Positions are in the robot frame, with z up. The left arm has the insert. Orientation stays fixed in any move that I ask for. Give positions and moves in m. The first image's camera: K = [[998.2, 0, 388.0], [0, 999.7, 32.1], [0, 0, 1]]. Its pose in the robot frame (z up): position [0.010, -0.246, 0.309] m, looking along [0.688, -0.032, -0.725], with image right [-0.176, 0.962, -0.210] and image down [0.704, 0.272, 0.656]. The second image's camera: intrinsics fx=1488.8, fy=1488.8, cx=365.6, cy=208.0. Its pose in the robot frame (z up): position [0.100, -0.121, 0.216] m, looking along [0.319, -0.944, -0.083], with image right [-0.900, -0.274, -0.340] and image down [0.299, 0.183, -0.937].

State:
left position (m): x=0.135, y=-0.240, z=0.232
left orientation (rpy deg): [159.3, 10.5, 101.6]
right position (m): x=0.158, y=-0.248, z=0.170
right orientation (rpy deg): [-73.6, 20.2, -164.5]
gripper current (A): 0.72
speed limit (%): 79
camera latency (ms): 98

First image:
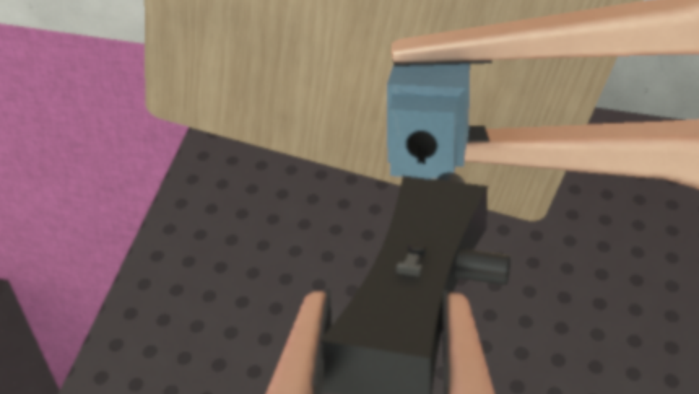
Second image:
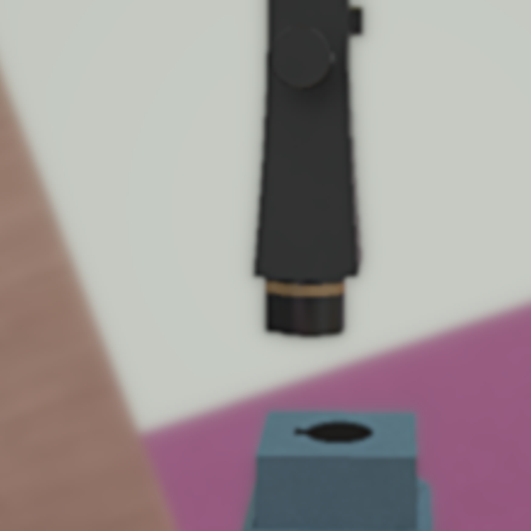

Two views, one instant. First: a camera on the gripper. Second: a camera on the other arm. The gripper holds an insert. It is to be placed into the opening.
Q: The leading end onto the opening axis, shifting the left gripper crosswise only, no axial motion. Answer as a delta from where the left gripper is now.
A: x=0.000, y=-0.007, z=0.000
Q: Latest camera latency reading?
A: 98 ms
